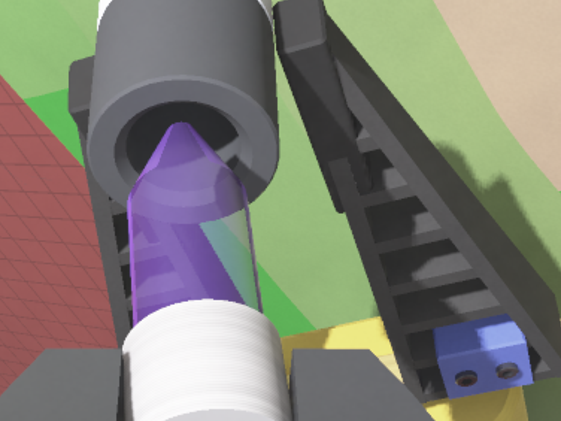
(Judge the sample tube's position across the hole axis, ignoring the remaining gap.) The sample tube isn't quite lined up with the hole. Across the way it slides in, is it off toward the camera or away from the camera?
toward
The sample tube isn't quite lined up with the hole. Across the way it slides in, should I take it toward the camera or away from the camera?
away
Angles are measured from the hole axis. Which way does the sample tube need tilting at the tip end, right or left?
Right
